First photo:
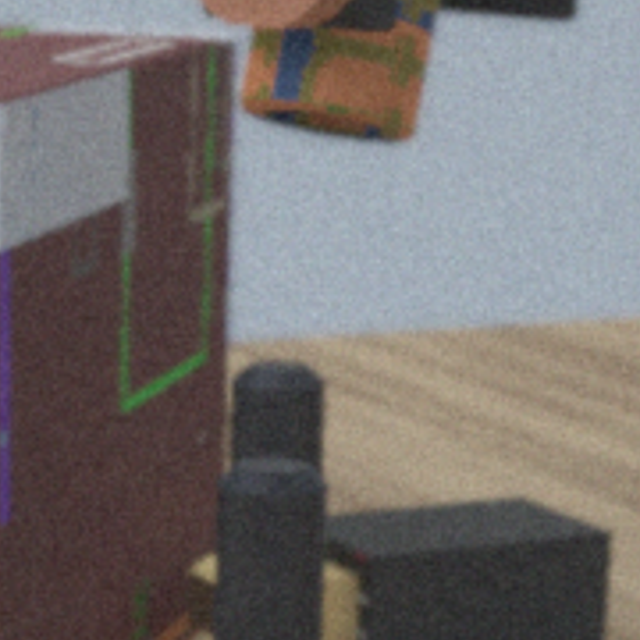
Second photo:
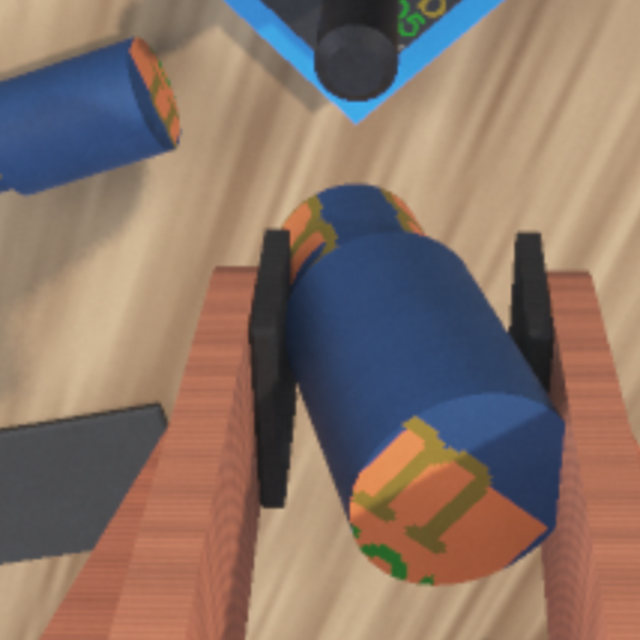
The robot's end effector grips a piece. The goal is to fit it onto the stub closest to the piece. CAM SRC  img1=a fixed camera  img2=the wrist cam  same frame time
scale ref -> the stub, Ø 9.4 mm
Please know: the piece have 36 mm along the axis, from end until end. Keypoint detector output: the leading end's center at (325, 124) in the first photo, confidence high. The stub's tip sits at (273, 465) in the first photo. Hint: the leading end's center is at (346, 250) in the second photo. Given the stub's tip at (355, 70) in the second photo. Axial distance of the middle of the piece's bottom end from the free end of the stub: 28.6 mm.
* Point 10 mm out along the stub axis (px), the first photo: (276, 346)
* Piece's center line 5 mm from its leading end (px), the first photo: (337, 61)
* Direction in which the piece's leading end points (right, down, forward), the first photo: [-0.18, 0.98, 0.06]
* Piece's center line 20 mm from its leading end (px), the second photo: (404, 368)
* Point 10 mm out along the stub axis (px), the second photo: (352, 113)
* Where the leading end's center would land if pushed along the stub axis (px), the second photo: (357, 108)
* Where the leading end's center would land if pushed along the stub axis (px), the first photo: (313, 474)
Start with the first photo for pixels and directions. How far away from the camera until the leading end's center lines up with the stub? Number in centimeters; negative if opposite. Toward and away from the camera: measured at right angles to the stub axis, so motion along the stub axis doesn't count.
+0.3
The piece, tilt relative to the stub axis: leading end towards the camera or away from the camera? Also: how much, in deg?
14° towards
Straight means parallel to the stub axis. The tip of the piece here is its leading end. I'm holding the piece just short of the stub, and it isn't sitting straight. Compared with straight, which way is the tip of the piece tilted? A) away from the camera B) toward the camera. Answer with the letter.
B
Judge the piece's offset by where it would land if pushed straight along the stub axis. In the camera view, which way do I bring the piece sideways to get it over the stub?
To the left
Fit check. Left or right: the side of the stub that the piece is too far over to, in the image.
Right
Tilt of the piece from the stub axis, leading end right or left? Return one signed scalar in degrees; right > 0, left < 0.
-9
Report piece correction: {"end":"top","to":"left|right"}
{"end":"top","to":"left"}
